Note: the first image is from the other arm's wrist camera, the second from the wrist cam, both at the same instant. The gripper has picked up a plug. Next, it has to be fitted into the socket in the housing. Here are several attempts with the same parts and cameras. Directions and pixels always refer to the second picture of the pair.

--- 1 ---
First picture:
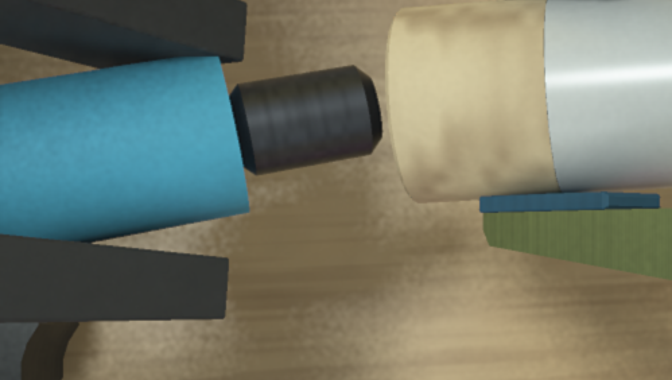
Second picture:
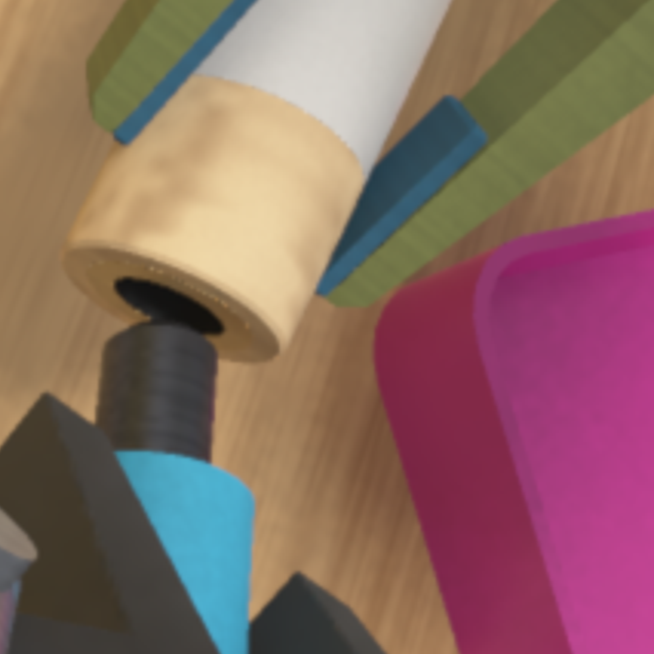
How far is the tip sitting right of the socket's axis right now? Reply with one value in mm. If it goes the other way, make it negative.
+0.6
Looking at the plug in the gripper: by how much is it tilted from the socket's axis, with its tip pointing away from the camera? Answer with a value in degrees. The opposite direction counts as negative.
+17
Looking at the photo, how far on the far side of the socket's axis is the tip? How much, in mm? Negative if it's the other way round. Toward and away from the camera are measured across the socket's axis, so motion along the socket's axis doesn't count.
-1.2
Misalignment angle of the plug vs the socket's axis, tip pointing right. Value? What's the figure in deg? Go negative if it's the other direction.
-17
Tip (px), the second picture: (160, 341)
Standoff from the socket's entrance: 3.2 mm

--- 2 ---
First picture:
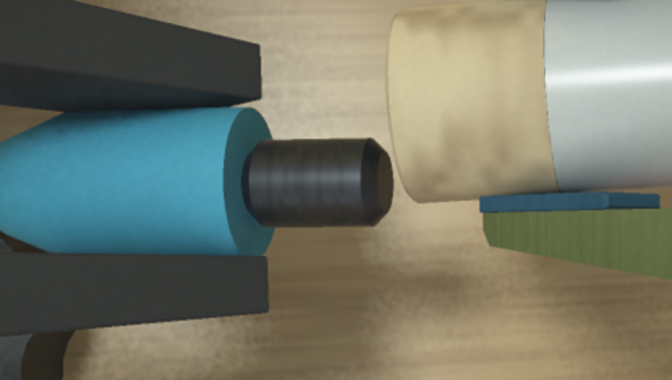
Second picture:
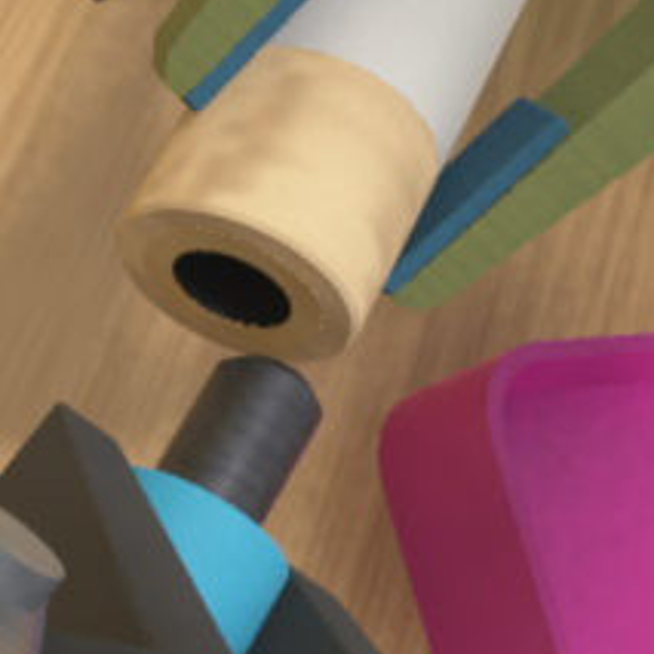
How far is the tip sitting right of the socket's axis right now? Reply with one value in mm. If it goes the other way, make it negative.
+6.1
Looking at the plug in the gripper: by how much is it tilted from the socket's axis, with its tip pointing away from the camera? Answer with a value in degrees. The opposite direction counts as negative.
+1
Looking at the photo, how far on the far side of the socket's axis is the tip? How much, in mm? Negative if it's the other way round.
+4.2
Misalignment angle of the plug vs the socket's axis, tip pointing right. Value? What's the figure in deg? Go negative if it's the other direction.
+3
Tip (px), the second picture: (275, 380)
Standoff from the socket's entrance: 3.1 mm

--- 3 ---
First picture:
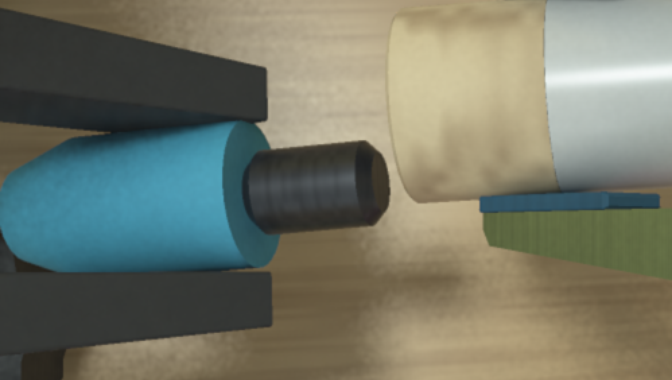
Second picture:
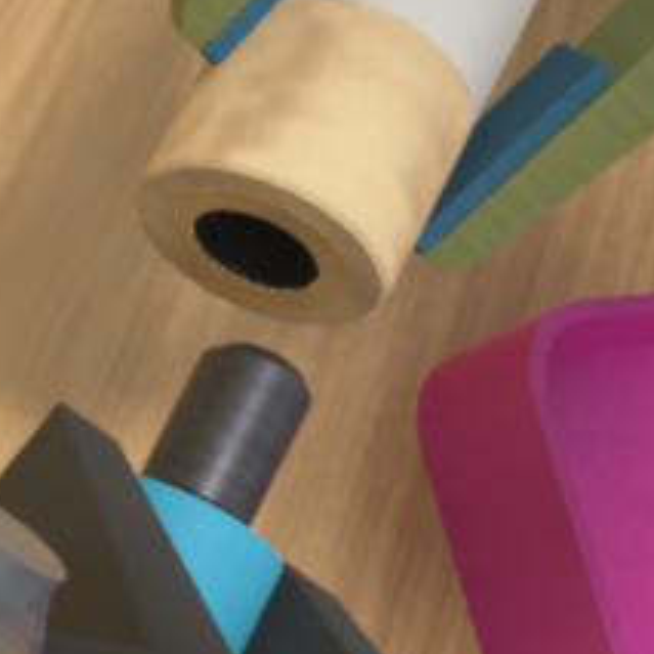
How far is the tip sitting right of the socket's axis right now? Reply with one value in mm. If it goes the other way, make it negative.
+4.4
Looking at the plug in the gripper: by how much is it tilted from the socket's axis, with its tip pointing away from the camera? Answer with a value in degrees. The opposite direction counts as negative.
-2
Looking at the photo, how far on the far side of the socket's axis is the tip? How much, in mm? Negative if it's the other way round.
+7.1
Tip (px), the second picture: (263, 364)
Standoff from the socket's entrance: 4.5 mm

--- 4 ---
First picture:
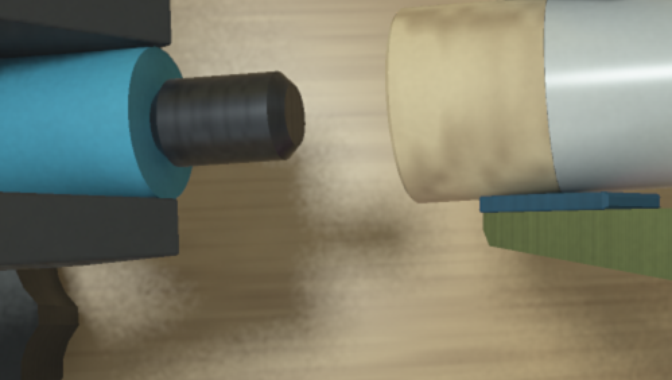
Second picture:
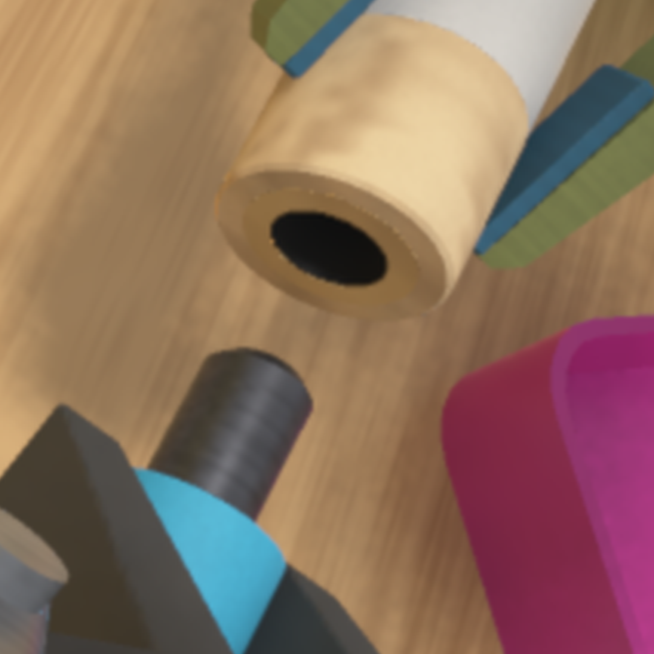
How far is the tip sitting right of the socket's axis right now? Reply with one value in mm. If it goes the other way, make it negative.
0.0
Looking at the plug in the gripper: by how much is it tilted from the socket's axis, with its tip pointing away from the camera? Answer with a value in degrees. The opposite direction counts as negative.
0
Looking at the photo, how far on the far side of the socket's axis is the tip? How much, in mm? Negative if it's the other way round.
0.0
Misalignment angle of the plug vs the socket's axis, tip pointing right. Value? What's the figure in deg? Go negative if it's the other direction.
0
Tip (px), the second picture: (264, 371)
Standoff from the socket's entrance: 11.9 mm
